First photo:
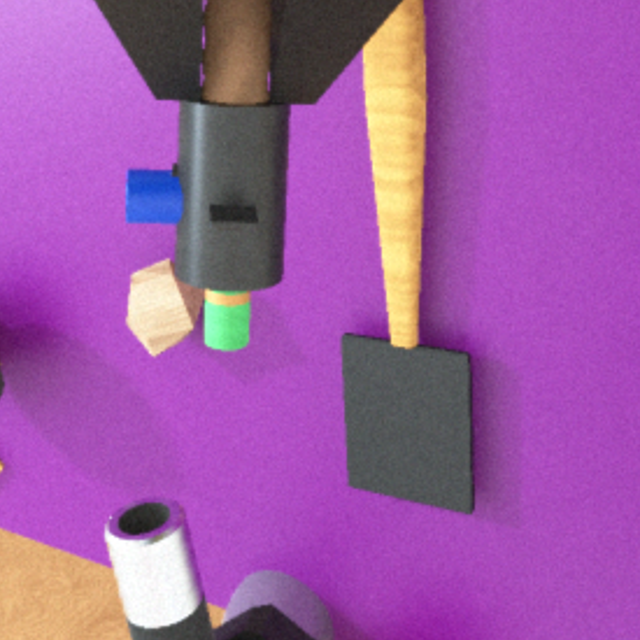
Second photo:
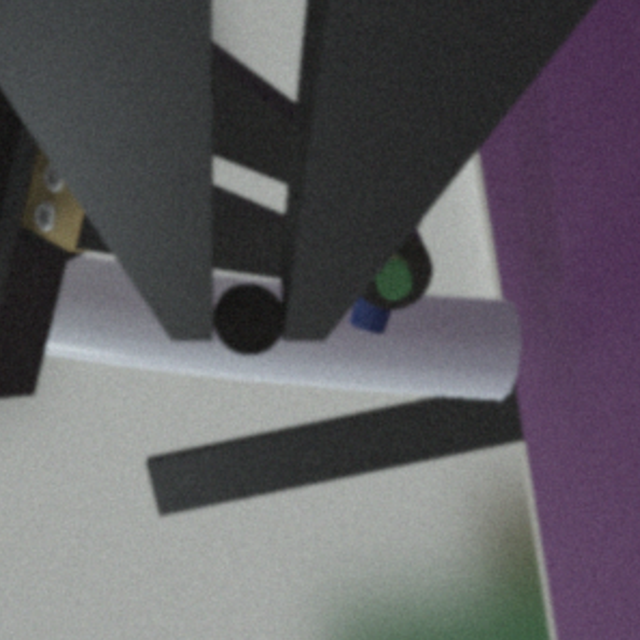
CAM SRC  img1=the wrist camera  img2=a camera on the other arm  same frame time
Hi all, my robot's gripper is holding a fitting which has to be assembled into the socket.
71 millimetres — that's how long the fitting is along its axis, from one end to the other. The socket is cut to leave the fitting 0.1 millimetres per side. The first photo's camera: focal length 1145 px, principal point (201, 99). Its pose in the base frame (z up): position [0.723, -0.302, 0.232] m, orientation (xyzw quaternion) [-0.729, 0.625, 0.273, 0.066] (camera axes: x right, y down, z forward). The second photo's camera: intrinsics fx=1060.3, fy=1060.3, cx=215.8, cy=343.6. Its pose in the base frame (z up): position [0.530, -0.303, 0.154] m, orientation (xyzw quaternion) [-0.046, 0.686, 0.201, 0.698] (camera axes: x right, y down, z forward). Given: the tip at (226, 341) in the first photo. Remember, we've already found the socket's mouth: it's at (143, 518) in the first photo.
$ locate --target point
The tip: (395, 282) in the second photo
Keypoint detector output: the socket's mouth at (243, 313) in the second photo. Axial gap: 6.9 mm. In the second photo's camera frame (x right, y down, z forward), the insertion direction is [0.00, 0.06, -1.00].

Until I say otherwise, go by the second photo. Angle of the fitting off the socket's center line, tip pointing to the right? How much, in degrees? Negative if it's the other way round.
-6
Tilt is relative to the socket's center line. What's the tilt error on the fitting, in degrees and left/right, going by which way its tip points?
6° left
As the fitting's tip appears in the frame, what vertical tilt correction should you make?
Tip tilted up
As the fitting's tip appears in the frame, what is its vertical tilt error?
Tip tilted down
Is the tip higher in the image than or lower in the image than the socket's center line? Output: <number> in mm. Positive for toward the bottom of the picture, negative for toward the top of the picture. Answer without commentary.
-3.9
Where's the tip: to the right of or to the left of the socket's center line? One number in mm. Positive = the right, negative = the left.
+20.1
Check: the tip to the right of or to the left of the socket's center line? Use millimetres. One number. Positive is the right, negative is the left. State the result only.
+20.1
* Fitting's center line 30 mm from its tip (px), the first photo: (236, 54)
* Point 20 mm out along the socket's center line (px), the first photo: (93, 313)
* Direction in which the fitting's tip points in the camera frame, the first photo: [-0.03, 0.98, 0.18]
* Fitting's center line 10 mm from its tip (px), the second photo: (391, 267)
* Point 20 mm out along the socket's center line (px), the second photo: (239, 309)
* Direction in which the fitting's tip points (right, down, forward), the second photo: [-0.10, 0.27, -0.96]
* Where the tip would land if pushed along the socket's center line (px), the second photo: (404, 282)
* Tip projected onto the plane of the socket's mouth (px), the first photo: (239, 402)
